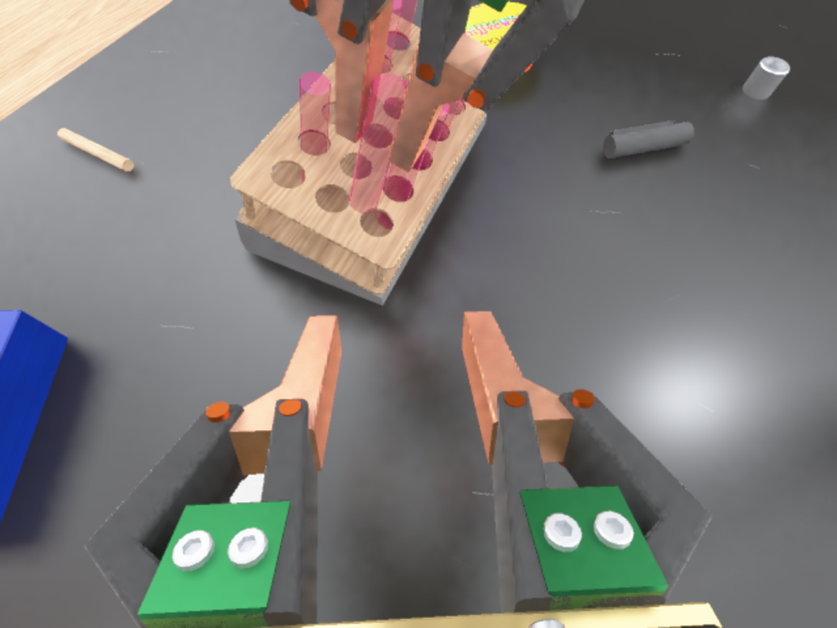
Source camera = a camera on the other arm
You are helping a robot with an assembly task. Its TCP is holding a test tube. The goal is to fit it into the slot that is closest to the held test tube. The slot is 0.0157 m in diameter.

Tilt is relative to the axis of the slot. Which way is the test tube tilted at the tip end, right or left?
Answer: Left

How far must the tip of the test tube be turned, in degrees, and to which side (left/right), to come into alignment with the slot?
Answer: 2 degrees, right

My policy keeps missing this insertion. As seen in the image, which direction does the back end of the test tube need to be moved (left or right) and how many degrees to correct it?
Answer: Left, 2 degrees

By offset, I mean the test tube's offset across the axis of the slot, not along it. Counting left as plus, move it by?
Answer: -7.9 mm

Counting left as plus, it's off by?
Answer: 7.9 mm

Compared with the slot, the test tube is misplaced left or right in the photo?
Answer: Left
